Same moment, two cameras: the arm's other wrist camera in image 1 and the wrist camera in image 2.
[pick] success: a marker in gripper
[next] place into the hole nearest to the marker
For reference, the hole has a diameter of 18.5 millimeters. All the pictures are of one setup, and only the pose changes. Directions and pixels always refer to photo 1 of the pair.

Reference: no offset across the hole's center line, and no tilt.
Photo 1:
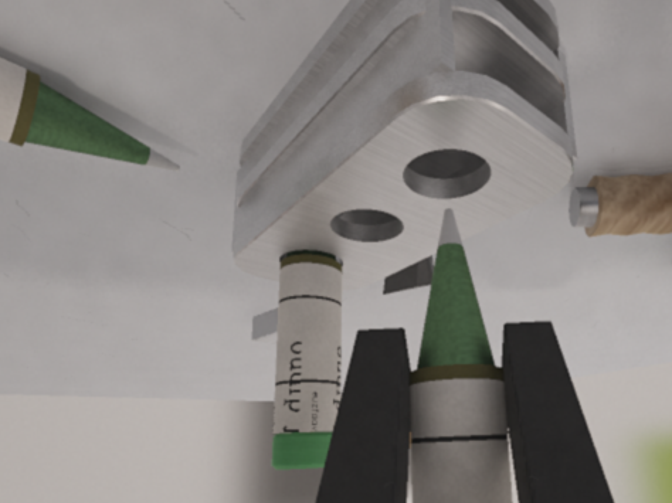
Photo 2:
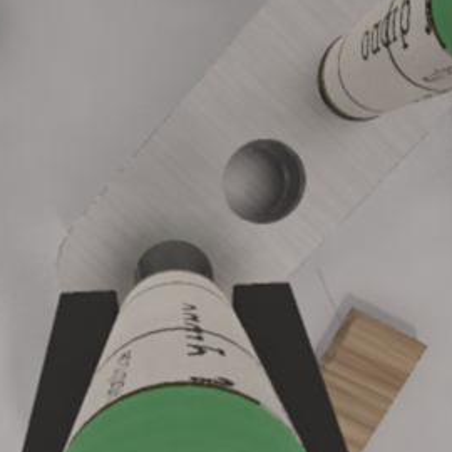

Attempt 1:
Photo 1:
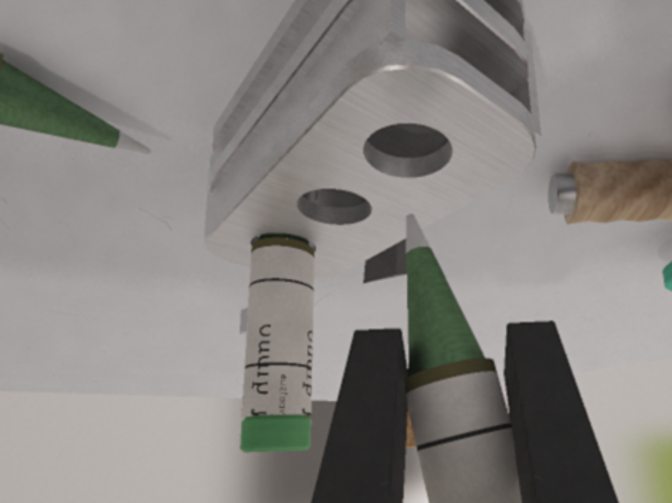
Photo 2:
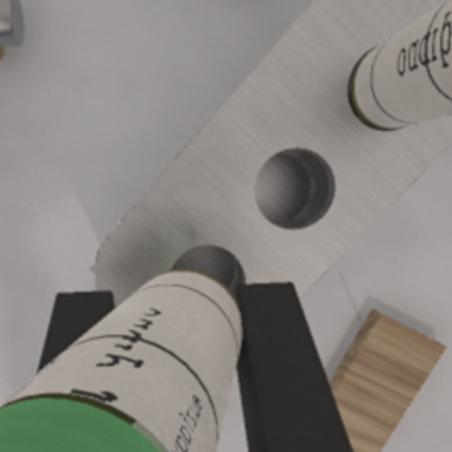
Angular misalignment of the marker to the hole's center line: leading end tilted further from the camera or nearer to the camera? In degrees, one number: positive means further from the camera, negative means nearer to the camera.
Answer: 1.9

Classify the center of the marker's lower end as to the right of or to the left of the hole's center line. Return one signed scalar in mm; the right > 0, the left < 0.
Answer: 0.1

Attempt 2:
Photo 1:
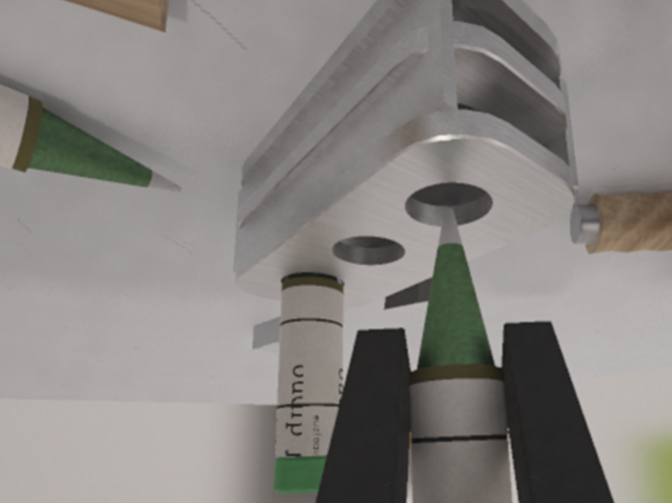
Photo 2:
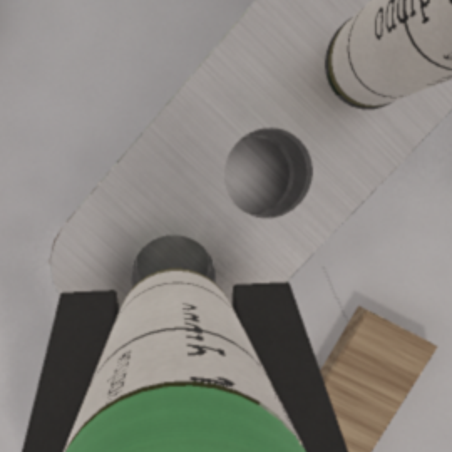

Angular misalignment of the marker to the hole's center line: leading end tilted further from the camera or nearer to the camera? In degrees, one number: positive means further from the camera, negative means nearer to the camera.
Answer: 0.0

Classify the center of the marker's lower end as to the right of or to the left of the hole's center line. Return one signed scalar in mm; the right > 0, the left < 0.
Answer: -0.1
